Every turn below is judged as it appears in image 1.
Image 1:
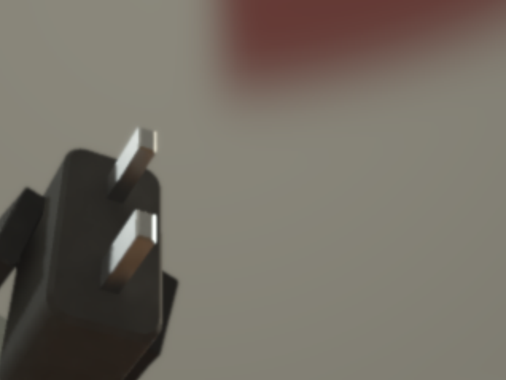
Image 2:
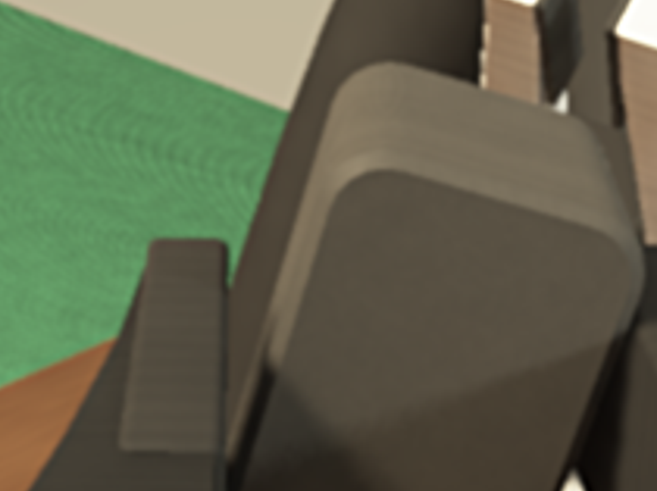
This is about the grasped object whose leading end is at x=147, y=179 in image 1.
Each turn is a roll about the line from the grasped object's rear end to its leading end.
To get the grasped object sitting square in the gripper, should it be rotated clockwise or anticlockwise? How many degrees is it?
15° clockwise
